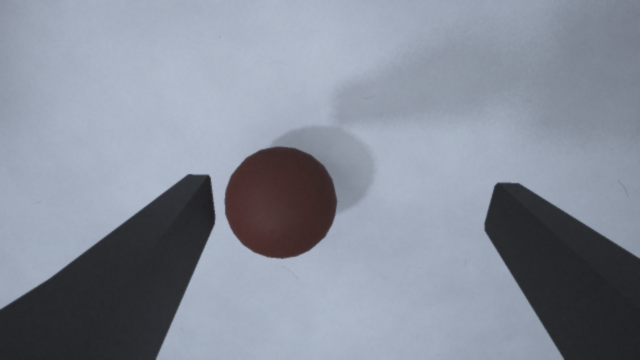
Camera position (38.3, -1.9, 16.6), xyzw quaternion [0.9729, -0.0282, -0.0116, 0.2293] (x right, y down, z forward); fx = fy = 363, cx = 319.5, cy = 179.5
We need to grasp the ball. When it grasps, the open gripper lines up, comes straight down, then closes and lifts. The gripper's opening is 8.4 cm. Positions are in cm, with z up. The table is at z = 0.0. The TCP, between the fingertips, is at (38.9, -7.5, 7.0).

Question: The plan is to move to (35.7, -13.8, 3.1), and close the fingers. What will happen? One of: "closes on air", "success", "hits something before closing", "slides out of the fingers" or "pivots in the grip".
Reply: closes on air

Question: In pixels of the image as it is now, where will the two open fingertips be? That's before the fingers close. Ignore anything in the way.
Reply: (194, 276) and (369, 280)

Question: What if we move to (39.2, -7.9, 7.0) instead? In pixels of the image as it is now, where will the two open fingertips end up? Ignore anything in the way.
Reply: (226, 208) and (498, 216)
